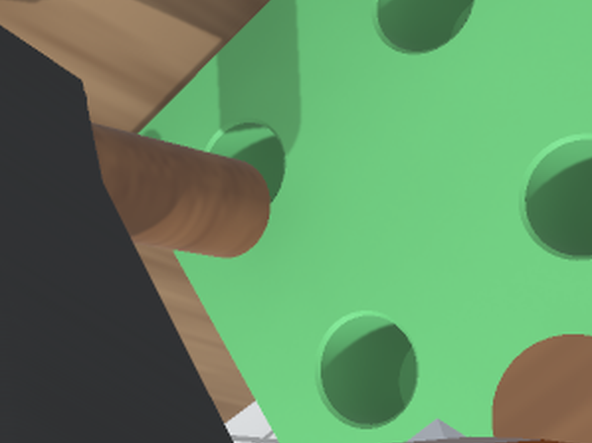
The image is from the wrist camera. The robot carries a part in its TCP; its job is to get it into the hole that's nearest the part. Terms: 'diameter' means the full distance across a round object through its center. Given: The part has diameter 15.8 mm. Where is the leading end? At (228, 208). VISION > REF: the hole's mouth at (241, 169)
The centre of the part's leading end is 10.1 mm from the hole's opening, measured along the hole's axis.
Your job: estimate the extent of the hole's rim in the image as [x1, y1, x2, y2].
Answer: [202, 121, 282, 217]
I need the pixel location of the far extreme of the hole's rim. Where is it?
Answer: (204, 158)
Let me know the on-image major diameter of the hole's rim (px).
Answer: 97 px
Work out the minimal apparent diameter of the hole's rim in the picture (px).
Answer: 78 px
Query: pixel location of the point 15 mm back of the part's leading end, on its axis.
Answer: (170, 196)
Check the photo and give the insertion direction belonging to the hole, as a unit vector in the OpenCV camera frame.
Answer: [0.71, 0.20, 0.68]
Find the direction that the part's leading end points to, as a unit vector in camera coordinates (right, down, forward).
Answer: [0.69, 0.15, 0.70]
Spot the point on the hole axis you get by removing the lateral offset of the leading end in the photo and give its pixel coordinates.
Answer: (204, 157)
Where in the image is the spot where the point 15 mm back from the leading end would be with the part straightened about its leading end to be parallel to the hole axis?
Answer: (169, 192)
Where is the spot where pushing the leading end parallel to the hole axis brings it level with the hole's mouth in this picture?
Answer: (265, 218)
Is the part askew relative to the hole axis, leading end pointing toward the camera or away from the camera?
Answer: Away
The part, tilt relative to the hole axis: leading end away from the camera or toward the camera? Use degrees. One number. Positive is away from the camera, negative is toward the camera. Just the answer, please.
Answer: 2.0
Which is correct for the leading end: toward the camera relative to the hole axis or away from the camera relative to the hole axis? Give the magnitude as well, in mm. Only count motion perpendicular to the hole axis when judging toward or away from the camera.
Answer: Toward, 8 mm
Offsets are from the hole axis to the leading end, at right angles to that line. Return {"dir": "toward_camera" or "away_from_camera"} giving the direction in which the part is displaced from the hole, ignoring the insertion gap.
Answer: {"dir": "toward_camera"}
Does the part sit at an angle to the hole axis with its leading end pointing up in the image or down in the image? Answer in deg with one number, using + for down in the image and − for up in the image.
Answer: -2.2
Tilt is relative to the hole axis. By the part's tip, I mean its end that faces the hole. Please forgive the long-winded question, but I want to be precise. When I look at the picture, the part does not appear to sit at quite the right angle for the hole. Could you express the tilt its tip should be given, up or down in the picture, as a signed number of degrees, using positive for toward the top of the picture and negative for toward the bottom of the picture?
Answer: -2.2°
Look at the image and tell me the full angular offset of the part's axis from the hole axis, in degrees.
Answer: 3.0 degrees
